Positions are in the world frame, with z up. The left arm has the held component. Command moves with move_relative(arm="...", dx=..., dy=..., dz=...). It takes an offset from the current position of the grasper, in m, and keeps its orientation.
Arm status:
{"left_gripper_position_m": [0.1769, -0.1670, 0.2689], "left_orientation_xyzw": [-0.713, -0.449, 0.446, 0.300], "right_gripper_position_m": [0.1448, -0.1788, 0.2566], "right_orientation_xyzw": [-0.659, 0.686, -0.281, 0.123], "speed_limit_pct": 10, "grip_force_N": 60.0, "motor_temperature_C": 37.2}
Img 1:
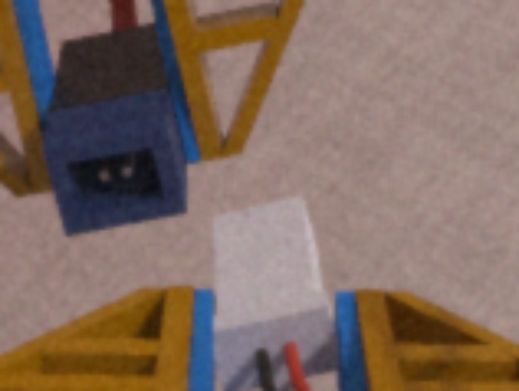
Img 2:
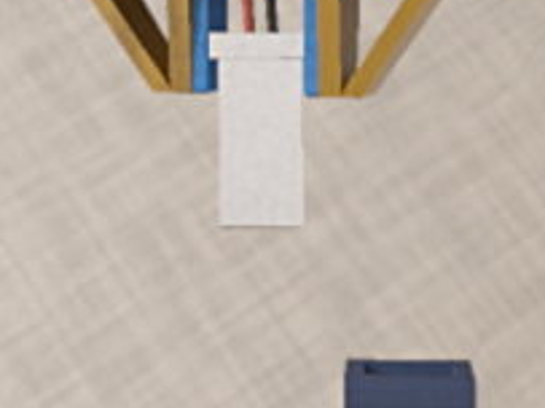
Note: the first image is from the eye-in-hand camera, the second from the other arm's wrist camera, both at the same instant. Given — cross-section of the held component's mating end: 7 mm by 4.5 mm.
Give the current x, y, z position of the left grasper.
[0.1769, -0.1670, 0.2689]
